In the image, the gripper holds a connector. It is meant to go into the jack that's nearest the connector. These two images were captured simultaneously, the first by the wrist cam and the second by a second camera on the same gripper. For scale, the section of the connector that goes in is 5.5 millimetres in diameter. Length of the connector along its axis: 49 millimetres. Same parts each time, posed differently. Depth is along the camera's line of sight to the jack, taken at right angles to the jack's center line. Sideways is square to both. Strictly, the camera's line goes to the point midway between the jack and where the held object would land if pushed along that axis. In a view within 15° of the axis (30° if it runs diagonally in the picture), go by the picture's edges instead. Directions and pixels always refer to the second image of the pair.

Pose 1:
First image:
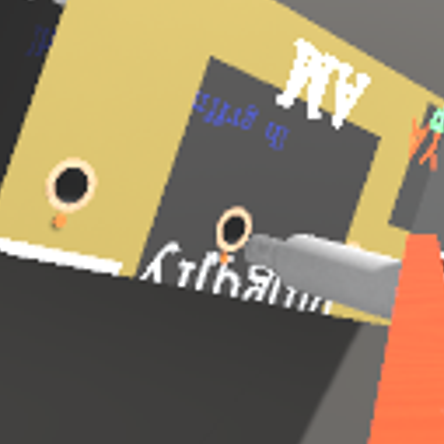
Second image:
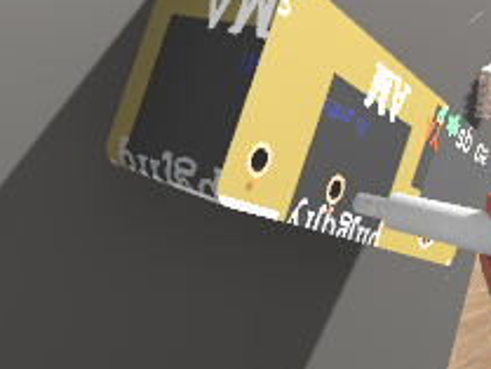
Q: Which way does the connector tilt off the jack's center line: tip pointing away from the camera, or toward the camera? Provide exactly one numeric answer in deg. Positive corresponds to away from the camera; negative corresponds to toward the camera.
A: 1
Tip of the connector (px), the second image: (356, 202)
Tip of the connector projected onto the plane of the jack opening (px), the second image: (327, 192)
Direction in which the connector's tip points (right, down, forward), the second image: [-0.79, -0.18, 0.59]

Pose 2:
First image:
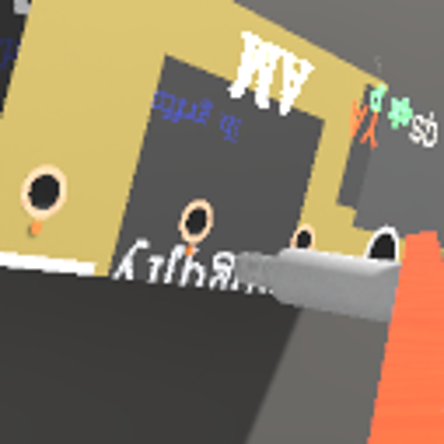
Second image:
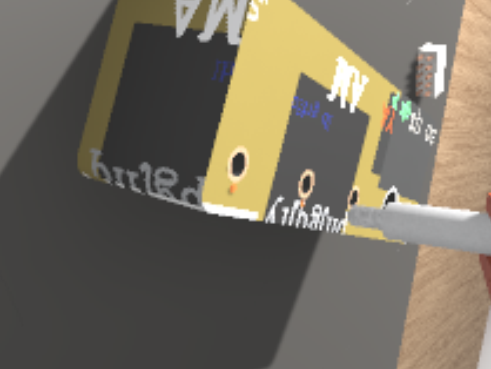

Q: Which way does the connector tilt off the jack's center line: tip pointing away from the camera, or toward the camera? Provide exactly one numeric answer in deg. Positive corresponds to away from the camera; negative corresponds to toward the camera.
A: 4
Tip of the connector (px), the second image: (350, 214)
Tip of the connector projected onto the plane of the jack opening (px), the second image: (290, 199)
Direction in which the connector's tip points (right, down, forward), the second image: [-0.84, -0.09, 0.53]

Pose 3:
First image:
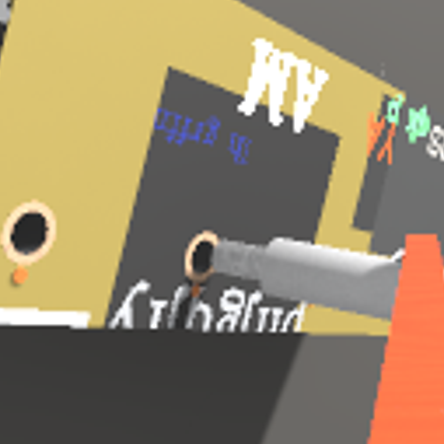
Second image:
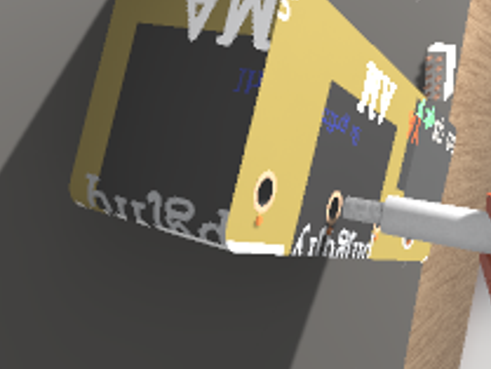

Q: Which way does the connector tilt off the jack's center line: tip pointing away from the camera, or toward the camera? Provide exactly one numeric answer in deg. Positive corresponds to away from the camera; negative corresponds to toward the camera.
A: -7
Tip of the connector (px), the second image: (343, 206)
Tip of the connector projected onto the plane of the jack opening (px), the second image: (337, 205)
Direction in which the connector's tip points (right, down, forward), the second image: [-0.93, -0.15, 0.34]

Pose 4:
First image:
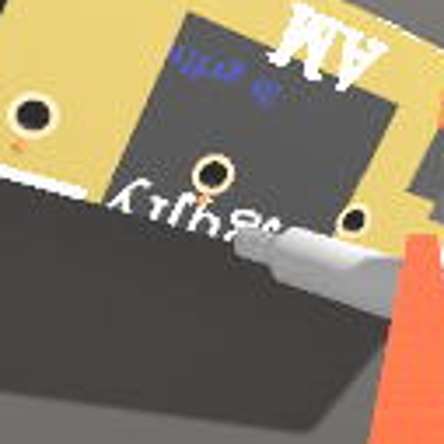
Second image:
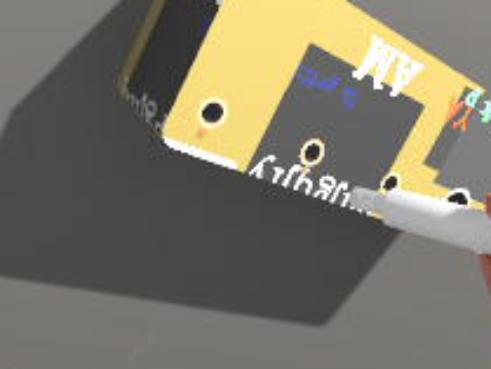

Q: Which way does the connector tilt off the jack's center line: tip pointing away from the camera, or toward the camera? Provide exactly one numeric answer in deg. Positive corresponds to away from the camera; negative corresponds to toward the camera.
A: -17
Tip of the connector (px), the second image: (352, 196)
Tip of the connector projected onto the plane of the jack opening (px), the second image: (300, 156)
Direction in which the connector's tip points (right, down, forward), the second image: [-0.83, -0.22, 0.51]
